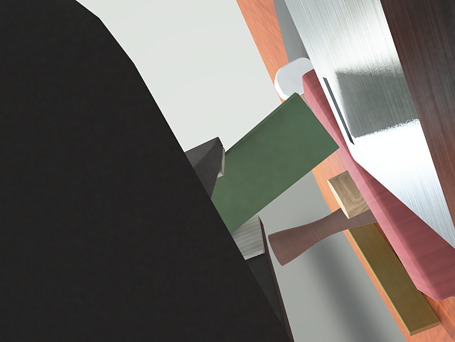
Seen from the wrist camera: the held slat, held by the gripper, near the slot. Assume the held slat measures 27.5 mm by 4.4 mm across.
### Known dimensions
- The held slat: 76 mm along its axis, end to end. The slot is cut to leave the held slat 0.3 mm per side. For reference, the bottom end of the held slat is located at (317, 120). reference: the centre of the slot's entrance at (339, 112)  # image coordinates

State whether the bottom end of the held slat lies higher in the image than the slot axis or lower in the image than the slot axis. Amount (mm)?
1 mm higher
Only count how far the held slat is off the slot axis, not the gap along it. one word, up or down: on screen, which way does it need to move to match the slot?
down
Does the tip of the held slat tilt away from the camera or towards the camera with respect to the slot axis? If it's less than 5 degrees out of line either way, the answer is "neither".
neither
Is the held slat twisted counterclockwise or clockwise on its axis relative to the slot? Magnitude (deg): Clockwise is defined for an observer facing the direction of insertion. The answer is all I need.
0 degrees
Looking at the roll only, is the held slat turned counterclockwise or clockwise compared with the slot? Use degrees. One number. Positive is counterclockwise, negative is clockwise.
0
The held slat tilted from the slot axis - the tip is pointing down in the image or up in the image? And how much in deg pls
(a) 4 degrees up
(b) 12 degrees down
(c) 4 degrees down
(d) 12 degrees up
d
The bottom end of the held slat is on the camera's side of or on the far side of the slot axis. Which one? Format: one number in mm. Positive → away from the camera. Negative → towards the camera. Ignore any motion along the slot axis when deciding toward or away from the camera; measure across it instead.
3
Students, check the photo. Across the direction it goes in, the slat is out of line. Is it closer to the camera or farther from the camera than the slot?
Farther
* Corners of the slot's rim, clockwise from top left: (322, 76), (326, 78), (355, 145), (350, 141)
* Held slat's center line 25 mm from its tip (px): (267, 161)
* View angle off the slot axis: 78 degrees
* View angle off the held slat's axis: 83 degrees
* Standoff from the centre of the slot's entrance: 8 mm
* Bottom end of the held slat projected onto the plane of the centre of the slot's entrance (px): (336, 110)
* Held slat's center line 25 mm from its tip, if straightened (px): (259, 150)
